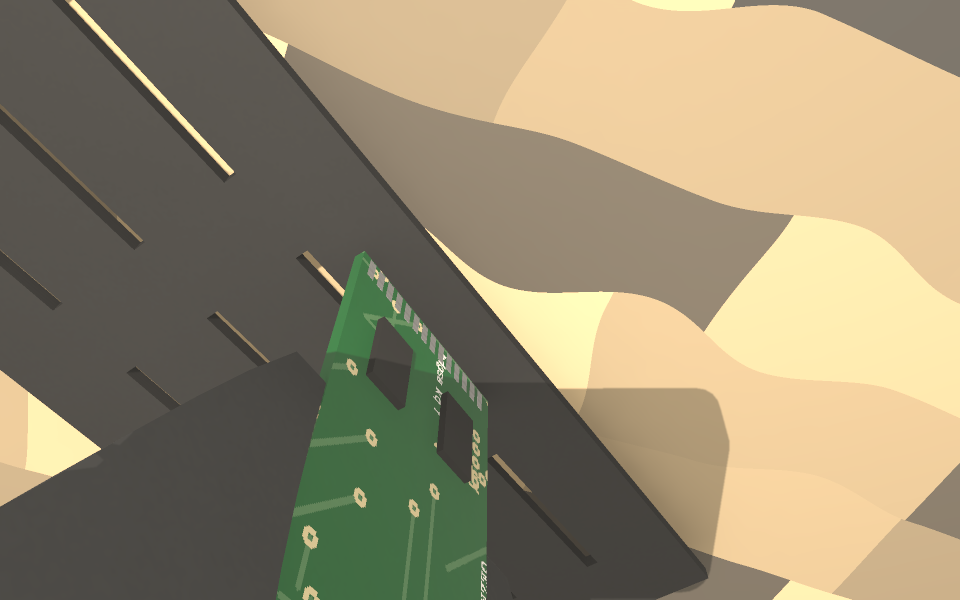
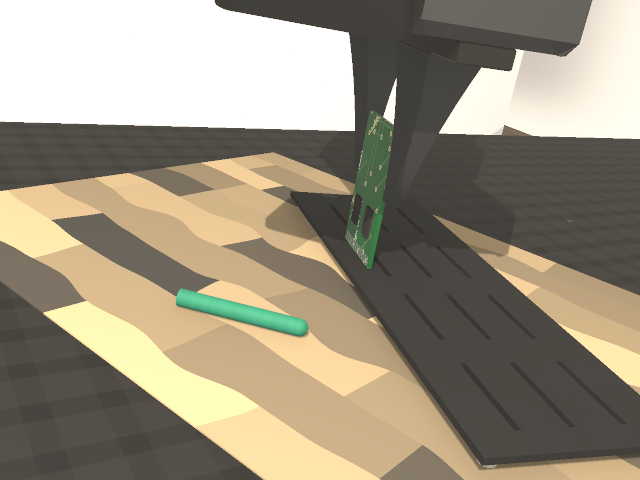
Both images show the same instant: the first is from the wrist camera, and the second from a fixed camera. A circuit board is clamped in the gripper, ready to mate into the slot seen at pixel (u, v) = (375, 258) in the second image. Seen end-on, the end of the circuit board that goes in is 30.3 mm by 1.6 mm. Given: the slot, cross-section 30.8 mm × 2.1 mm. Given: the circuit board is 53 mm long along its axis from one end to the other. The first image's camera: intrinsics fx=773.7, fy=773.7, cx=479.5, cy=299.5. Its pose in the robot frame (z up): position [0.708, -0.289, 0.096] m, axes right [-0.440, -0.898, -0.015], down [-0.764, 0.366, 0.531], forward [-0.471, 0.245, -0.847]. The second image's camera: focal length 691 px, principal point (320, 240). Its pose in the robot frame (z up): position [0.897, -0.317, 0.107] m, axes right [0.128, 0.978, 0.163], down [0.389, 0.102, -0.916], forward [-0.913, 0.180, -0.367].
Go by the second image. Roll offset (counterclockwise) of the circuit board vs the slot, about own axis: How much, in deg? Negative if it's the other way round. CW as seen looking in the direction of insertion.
-3

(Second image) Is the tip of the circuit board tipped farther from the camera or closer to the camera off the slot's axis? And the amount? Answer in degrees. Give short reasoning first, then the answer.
Tip at (357, 252)
50 mm back along its center line: (383, 126)
If it were straight, that would be at (382, 126)
The difference has a component of 0.5 px farther from the camera
At about 0.56 px/mm, that's 0.5 / 0.56 = 0.9 mm
Its tail end leans asin(0.9 / 50) = 1° that way, so its tip points closer to the camera
So: 1° closer

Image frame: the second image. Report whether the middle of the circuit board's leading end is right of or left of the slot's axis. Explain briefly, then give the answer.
Tip at (357, 252), slot at (375, 258)
Gap along the axis ≈ 0.4 mm
Pushed straight in, it lands at (357, 253)
Its miss has a component of 18.5 px left
Scale that way ≈ 2.6 px/mm
Offset = 18.5 / 2.6 = 7.1 mm
So: left

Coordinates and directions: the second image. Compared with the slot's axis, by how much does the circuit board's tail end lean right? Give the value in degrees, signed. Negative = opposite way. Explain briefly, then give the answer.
Tip at (357, 252)
50 mm back along its center line: (383, 126)
If it were straight, that would be at (382, 126)
The difference has a component of 0.4 px right
At about 2.78 px/mm, that's 0.4 / 2.78 = 0.1 mm
Its tail end leans asin(0.1 / 50) = 0° that way
So: 0

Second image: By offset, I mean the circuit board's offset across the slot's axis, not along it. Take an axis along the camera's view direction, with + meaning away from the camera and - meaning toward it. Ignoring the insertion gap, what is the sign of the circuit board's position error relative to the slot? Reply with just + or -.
+

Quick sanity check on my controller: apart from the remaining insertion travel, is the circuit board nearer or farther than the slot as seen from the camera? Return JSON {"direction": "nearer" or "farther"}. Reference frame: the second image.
{"direction": "farther"}
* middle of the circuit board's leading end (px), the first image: (425, 332)
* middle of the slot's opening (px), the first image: (375, 333)
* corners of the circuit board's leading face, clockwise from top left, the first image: (355, 255), (364, 250), (487, 400), (478, 404)
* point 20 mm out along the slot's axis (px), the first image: (353, 428)
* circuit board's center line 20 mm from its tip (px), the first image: (413, 430)
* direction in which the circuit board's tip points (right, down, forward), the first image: [0.01, -0.55, 0.84]
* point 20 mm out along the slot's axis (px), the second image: (385, 210)
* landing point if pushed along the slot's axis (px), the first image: (425, 330)
